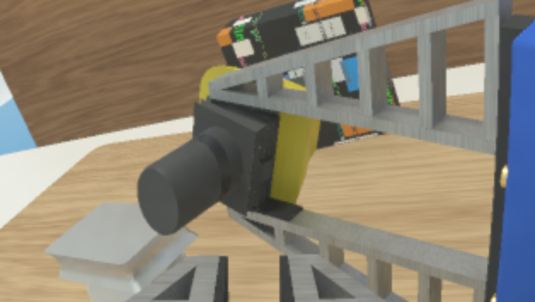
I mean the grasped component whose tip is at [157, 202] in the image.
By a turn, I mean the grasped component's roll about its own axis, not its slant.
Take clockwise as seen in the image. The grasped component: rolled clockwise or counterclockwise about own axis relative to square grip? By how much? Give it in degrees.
14.5 deg clockwise
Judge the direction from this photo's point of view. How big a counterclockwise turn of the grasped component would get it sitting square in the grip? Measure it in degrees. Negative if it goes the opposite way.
14.5
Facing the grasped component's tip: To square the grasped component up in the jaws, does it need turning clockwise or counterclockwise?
Counterclockwise
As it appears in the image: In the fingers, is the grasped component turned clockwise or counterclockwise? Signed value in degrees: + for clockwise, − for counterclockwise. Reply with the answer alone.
14.5
